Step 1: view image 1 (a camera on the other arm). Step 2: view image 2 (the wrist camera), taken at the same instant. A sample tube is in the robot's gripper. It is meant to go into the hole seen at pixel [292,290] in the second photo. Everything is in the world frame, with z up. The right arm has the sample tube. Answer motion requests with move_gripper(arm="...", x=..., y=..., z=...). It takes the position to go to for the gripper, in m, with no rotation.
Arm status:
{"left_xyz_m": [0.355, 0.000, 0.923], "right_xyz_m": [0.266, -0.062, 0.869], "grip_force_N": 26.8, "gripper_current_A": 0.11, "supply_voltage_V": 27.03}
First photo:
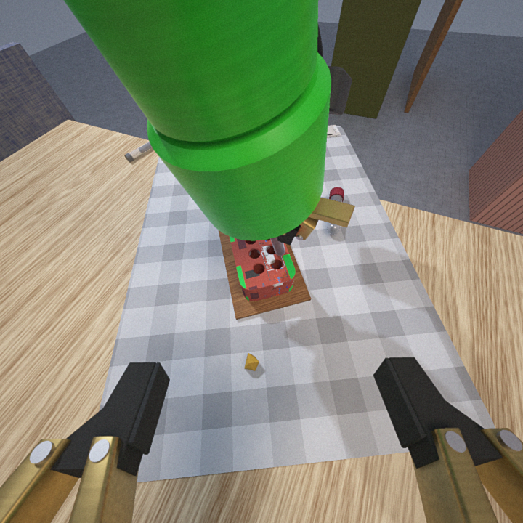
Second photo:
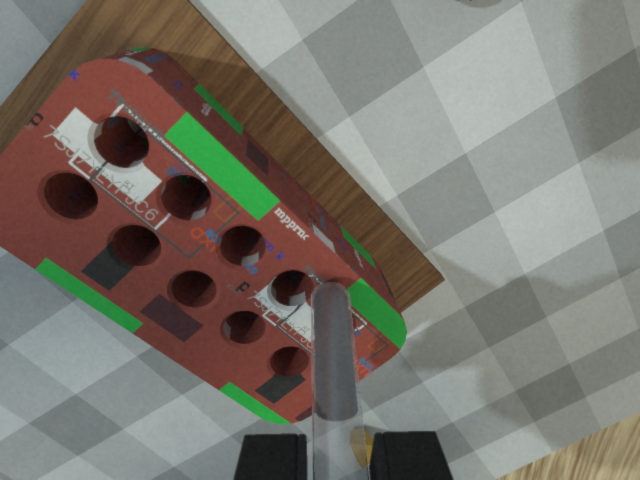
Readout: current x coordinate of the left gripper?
0.355
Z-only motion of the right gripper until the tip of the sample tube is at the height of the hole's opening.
move_gripper(arm="right", x=0.266, y=-0.062, z=0.867)
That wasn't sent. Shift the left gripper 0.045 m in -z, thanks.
move_gripper(arm="left", x=0.355, y=0.000, z=0.878)
